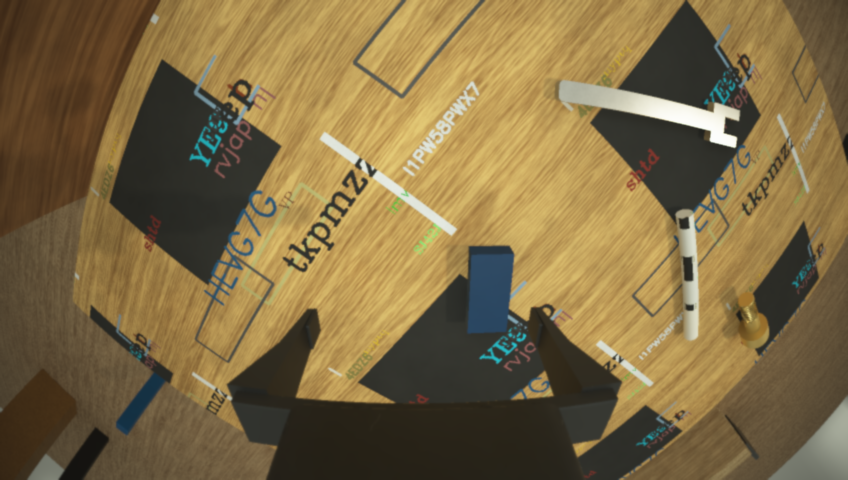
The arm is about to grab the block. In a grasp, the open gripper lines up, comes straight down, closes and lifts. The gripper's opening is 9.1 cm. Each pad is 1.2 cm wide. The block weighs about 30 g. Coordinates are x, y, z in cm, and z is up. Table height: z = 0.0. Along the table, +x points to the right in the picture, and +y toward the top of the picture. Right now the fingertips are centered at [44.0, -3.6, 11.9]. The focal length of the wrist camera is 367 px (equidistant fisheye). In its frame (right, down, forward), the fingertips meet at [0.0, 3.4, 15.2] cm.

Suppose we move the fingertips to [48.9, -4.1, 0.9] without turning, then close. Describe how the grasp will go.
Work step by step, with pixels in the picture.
Open fingertips: [428, 238] and [553, 237]
Their height above the table: 0.9 cm
Way in: clear.
Between the pads: nothing. They close 0.4 cm to the side of it.
Answer: The fingers miss it, and close on air.

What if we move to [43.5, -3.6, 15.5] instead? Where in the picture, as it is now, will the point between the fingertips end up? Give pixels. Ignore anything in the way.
[409, 378]

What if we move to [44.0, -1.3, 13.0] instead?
[424, 286]

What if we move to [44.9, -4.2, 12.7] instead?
[444, 342]

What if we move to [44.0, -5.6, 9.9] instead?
[423, 332]

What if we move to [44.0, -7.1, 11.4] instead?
[424, 374]

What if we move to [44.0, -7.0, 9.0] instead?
[423, 341]

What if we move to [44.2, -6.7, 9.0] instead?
[428, 337]

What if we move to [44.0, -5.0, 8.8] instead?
[423, 309]
